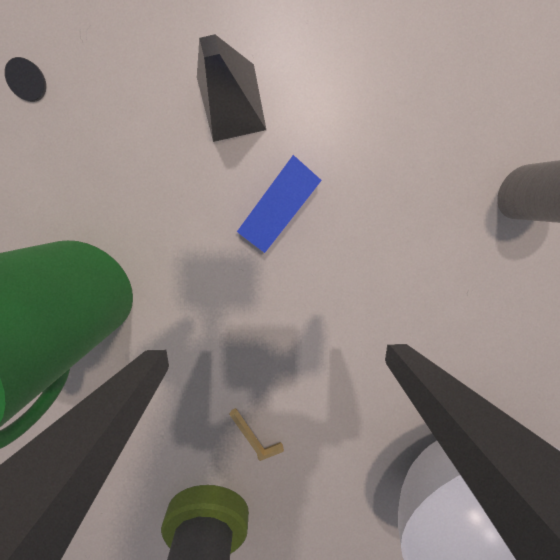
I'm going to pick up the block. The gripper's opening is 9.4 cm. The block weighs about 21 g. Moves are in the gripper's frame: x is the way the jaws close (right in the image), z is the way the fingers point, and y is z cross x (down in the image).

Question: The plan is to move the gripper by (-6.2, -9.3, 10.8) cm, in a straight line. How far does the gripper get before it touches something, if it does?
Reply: About 11.8 cm

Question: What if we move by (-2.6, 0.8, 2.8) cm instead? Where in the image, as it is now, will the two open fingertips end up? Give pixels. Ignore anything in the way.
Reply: (140, 340) and (315, 336)

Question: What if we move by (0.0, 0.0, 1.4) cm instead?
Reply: (179, 339) and (373, 334)
